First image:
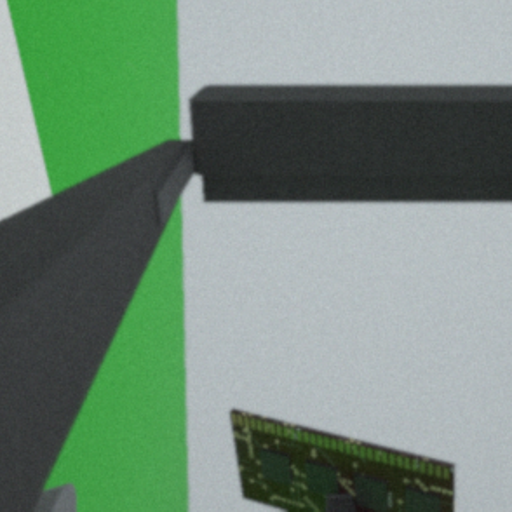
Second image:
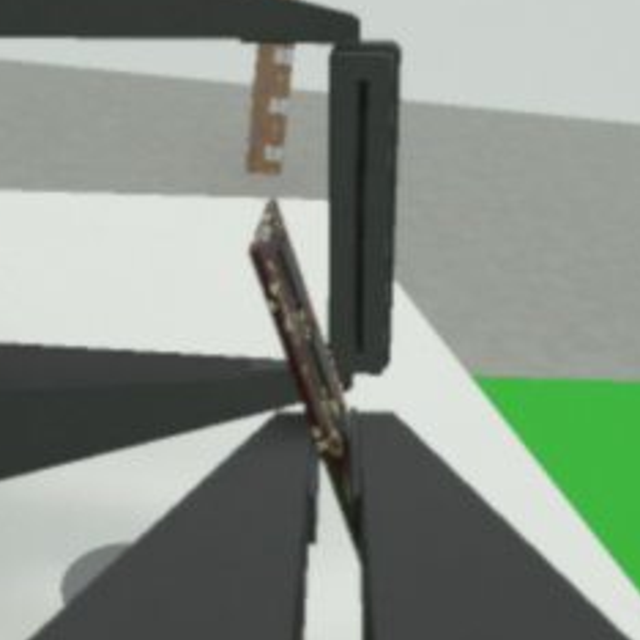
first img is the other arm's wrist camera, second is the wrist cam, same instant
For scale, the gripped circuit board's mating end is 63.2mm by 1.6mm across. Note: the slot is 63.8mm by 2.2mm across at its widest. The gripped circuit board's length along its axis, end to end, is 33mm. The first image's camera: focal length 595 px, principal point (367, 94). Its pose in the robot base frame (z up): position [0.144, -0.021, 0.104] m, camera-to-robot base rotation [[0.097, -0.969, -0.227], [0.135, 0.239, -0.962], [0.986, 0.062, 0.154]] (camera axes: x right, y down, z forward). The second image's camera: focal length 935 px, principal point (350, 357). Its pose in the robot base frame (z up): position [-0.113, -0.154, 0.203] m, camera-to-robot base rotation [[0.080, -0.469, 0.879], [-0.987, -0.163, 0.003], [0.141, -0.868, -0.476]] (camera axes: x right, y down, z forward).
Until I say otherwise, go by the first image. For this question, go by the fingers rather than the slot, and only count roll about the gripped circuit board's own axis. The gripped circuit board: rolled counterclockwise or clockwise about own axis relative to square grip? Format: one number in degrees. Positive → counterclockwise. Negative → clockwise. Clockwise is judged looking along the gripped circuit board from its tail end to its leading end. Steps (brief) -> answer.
Across its leading end, its midline runs from (234, 410) to (450, 464)
Square in the fingers, that would run from (220, 440) to (451, 431)
So it's rolled about 18° counterclockwise
Answer: 18
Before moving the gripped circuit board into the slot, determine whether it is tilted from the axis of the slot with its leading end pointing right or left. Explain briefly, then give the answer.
Leading end at (335, 435)
20 mm back along its center line: (340, 491)
If it were straight, that would be at (336, 497)
The difference has a component of 3.6 px right
At about 3.67 px/mm, that's 3.6 / 3.67 = 1.0 mm
Its tail end leans asin(1.0 / 20) = 3° that way, so its leading end points left
Answer: left
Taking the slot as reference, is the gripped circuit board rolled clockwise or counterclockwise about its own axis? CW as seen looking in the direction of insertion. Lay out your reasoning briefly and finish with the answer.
Across its leading end, its midline runs from (234, 410) to (450, 464)
Matched to the slot, that would run from (220, 440) to (451, 431)
So it's rolled about 18° counterclockwise
Answer: counterclockwise
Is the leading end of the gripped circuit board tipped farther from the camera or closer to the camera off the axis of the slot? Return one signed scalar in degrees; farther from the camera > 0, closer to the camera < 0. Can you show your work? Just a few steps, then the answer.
Leading end at (335, 435)
20 mm back along its center line: (340, 491)
If it were straight, that would be at (336, 497)
The difference has a component of 4.8 px farther from the camera
At about 3.27 px/mm, that's 4.8 / 3.27 = 1.5 mm
Its tail end leans asin(1.5 / 20) = 4° that way, so its leading end points closer to the camera
Answer: -4
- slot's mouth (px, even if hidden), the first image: (367, 191)
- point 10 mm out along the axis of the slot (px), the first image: (367, 229)
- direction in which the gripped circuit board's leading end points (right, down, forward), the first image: [-0.05, -0.95, -0.31]
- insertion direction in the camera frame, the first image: [0.00, -0.97, -0.24]
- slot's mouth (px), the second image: (359, 225)
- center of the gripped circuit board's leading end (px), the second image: (334, 382)
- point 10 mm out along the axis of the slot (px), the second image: (357, 237)
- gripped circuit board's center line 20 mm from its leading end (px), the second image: (333, 433)
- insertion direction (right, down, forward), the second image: [0.07, -0.38, 0.92]
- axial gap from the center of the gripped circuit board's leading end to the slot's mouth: 69.3 mm
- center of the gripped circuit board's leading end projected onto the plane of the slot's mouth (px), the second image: (358, 260)
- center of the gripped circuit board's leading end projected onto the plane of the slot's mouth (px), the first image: (332, 191)
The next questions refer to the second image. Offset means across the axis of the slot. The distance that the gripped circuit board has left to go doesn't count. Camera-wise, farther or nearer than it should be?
Farther
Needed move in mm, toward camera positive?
8.2 mm
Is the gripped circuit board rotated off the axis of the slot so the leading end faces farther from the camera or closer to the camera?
farther
